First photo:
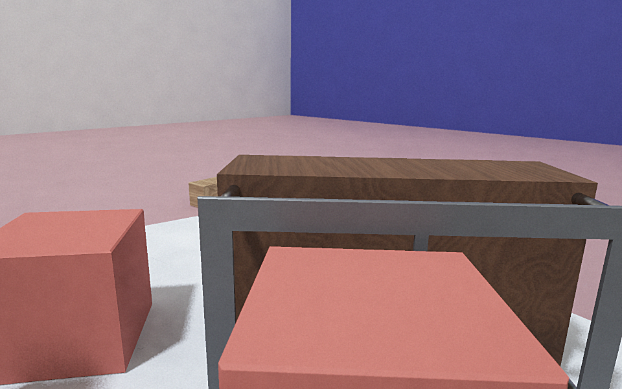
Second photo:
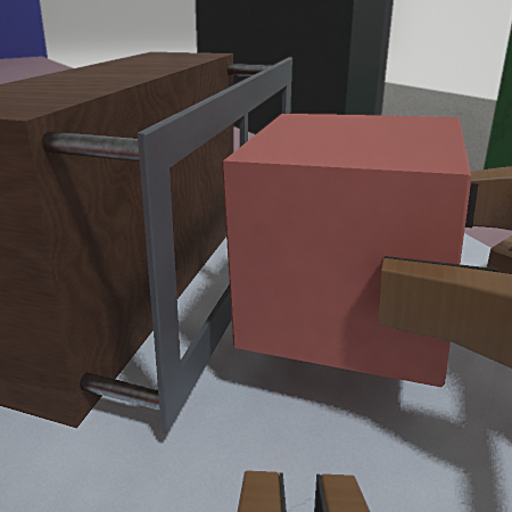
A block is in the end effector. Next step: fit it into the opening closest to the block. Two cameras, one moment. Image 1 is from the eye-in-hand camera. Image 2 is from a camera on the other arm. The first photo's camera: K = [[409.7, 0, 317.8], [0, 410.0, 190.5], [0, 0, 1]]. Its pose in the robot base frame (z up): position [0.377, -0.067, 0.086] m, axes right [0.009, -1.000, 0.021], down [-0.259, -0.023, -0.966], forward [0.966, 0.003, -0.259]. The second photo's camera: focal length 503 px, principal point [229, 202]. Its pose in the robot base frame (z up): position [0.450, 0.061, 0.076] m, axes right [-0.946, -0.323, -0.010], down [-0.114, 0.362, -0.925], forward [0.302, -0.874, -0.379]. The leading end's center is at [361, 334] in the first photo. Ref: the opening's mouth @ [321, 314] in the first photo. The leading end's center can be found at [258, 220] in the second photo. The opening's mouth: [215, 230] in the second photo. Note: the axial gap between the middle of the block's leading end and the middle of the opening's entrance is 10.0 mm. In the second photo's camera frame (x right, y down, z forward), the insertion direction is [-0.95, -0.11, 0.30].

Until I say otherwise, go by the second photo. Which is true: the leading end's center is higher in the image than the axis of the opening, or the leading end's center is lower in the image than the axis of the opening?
Higher
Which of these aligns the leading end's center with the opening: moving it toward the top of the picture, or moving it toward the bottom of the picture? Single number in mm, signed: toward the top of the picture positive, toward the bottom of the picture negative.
-4.9
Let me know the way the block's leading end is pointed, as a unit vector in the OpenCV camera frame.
[-0.94, -0.08, 0.34]
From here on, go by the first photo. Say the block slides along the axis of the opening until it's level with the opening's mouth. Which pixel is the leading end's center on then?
[358, 317]
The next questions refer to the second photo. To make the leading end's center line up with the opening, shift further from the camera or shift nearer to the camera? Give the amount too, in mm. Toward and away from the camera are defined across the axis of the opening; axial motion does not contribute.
Nearer, 11.6 mm
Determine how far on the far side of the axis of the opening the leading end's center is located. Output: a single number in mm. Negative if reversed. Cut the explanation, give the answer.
+11.6
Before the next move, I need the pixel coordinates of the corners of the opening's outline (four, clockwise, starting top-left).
[169, 168], [244, 115], [244, 268], [181, 369]
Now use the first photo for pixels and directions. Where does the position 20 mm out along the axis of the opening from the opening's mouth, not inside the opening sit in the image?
[321, 352]
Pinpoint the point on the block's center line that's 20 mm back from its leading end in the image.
[366, 376]
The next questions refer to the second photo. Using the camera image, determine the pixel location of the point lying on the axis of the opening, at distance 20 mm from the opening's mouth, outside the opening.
[279, 239]
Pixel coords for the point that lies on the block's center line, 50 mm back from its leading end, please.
[424, 236]
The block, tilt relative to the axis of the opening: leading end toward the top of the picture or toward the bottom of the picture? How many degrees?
Down, 2 degrees
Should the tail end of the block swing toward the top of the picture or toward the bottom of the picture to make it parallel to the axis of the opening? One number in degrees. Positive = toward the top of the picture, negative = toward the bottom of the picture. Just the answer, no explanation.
-2
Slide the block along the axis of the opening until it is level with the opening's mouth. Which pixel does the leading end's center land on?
[229, 216]
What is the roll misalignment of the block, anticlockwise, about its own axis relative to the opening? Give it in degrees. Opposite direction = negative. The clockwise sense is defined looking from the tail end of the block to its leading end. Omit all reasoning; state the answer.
0
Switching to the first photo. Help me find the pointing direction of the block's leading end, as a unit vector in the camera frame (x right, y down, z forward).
[0.04, -0.21, 0.98]
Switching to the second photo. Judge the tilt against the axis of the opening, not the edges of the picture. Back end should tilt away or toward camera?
away
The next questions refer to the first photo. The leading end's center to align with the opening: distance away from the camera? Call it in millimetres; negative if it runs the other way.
-1.9
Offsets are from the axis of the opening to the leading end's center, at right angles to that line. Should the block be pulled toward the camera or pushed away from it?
pulled
